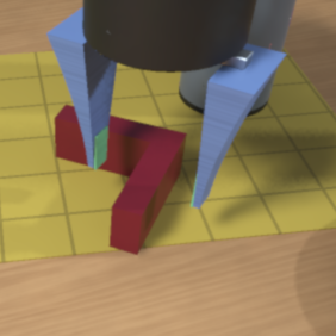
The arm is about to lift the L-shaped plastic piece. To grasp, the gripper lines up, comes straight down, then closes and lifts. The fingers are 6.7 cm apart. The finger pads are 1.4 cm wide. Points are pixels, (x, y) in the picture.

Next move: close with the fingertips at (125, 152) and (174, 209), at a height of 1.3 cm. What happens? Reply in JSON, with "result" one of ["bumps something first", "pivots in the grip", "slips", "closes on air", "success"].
{"result": "bumps something first"}
